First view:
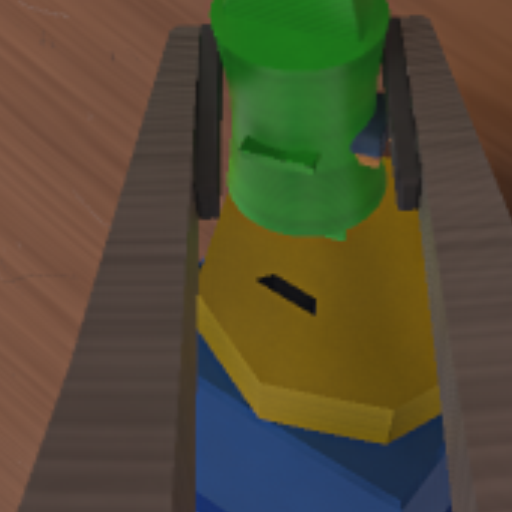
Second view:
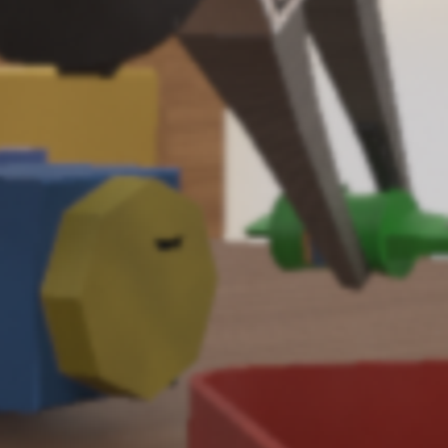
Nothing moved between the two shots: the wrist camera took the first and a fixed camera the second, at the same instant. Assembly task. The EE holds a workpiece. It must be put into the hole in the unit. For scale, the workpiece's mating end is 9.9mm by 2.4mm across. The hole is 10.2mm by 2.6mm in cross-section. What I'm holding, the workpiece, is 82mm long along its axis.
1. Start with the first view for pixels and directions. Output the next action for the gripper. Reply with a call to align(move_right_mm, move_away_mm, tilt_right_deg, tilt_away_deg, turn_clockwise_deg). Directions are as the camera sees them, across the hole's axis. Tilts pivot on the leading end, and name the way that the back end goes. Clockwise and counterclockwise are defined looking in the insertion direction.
align(-1.9, 7.6, 4, -3, 16)
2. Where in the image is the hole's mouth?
x=290, y=292
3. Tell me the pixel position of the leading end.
x=309, y=225
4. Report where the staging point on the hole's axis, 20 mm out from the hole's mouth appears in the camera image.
x=295, y=211
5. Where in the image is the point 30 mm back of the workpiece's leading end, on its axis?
x=301, y=49
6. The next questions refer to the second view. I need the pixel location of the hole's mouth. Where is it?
x=169, y=244
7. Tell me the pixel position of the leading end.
x=254, y=226
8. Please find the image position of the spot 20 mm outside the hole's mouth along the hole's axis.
x=241, y=249
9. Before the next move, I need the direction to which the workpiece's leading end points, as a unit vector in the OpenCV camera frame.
[-0.88, 0.05, 0.47]
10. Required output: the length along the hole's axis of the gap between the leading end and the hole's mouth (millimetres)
27.6 mm
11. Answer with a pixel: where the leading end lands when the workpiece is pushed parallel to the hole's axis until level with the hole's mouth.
x=152, y=220
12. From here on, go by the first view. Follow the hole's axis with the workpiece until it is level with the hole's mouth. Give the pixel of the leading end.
x=300, y=338
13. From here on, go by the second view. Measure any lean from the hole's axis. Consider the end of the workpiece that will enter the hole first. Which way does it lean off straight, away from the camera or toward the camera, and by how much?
Toward the camera, 5°
